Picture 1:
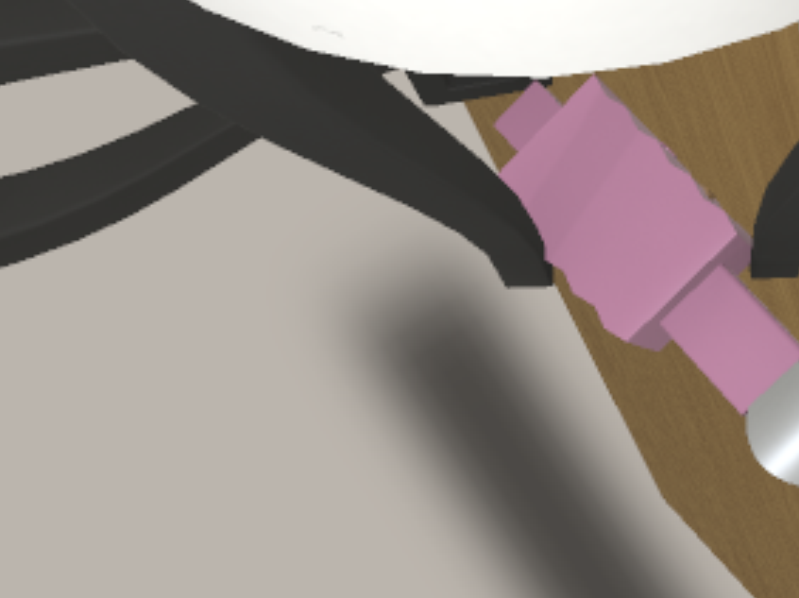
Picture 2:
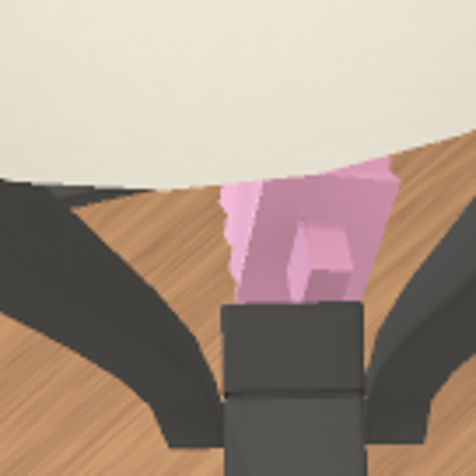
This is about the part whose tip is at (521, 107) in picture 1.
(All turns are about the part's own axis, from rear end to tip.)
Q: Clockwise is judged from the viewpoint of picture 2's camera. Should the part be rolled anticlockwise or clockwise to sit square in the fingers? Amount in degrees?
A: anticlockwise, 18°

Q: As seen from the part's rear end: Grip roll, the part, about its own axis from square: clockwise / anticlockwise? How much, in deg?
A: anticlockwise, 18°

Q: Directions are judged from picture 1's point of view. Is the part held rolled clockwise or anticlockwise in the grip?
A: anticlockwise
